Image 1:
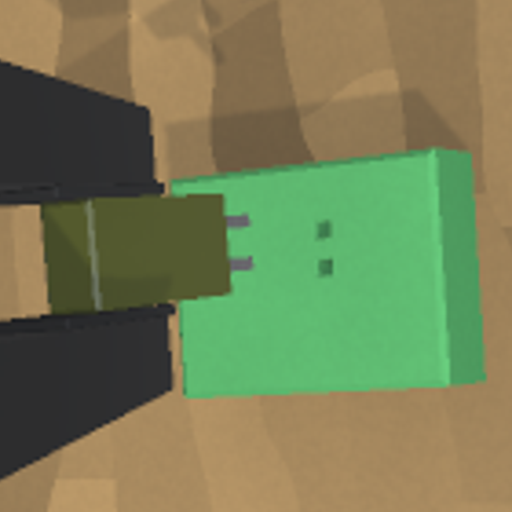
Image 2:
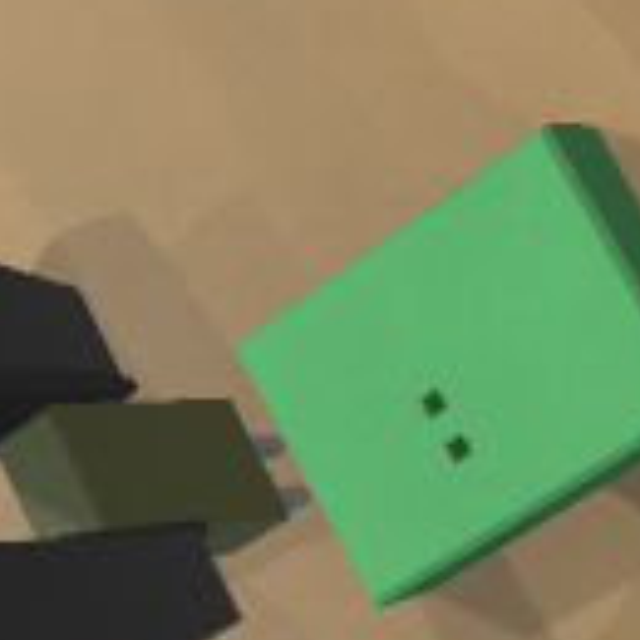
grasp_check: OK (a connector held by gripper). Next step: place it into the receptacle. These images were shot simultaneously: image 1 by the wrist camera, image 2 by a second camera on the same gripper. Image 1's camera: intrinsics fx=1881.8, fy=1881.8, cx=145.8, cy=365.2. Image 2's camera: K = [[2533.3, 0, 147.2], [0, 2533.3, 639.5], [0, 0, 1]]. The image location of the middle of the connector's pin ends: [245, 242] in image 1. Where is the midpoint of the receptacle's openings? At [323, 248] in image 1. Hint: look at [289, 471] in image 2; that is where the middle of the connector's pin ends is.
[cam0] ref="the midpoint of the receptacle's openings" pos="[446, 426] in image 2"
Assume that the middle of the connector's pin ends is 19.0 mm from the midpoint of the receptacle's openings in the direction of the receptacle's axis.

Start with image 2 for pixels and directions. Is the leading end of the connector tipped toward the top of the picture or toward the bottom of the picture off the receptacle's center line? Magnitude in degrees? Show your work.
Leading end at [289, 471]
20 mm back along its center line: [112, 486]
If it were straight, that would be at [118, 505]
The difference has a component of 20.0 px toward the top of the picture
At about 18.3 px/mm, that's 20.0 / 18.3 = 1.1 mm
Its tail end leans asin(1.1 / 20) = 3° that way, so its leading end points toward the bottom of the picture
Answer: Down, 3 deg
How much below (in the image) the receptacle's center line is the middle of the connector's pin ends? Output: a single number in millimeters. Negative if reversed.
0.9
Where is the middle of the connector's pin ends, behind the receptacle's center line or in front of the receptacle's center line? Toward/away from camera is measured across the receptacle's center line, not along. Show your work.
Image 2: leading end at [289, 471], receptacle at [446, 426]
Image 1: leading end at [245, 242], receptacle at [323, 248]
Let g be the gap along the axis, d the offset away from image 2's camera, and s the offset downward in image 2
s ≈ 0.9 mm
In image 2 it looks 9.9 mm out along the axis: 0.42 g + 0.91 d - 0.01 s = 9.9
In image 1 it looks 6.4 mm out along the axis: 0.44 g - 0.87 d - 0.22 s = 6.4
Solving: g = 19.1 mm, d = 2.1 mm
Answer: Behind
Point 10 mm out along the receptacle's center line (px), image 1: [272, 247]
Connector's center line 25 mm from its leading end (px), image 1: [76, 256]
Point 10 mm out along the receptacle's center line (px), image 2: [381, 438]
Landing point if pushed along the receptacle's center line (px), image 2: [420, 445]
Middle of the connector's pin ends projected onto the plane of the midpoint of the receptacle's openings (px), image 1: [345, 245]
